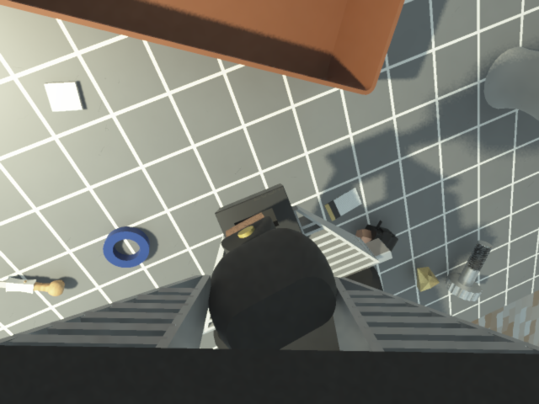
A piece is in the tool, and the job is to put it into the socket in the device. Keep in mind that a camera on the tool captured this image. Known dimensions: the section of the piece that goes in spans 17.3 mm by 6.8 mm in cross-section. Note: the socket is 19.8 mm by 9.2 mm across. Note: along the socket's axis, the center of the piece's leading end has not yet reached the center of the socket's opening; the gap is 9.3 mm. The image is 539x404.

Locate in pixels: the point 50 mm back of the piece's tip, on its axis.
(259, 260)
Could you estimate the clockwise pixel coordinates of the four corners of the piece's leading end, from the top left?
(233, 226), (253, 215), (257, 223), (237, 233)
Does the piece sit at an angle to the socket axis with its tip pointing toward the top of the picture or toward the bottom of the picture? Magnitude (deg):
up, 3°
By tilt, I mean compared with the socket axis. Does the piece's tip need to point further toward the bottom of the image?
Yes
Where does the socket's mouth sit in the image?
(256, 224)
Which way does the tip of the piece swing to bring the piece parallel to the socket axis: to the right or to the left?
right
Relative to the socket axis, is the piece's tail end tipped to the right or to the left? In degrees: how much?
right, 7°
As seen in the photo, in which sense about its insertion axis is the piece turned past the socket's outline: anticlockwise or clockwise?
anticlockwise
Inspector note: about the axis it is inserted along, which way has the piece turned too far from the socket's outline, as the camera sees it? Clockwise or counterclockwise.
counterclockwise
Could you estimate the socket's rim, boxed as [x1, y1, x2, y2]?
[233, 207, 279, 240]
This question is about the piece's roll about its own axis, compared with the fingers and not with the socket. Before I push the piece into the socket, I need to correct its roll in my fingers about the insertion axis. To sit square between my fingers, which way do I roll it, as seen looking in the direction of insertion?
Clockwise
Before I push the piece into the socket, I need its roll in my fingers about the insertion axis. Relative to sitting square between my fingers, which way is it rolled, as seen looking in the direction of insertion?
Counterclockwise
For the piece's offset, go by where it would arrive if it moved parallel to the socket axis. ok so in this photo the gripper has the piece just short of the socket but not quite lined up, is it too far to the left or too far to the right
too far to the left
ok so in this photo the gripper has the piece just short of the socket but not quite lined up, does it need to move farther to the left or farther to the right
farther to the right
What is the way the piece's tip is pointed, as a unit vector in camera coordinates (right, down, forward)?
[-0.16, -0.15, 0.98]
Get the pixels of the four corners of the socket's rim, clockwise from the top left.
(233, 223), (272, 207), (279, 225), (241, 240)
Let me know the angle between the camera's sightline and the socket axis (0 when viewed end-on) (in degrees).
10°
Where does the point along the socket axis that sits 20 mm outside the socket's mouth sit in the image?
(256, 232)
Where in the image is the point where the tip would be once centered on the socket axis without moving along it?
(256, 227)
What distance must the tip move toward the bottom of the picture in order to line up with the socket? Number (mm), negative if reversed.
1.3
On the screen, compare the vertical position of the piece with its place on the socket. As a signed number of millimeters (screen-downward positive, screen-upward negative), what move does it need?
+1.3 mm
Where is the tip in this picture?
(245, 224)
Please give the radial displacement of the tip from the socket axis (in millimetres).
5.1 mm
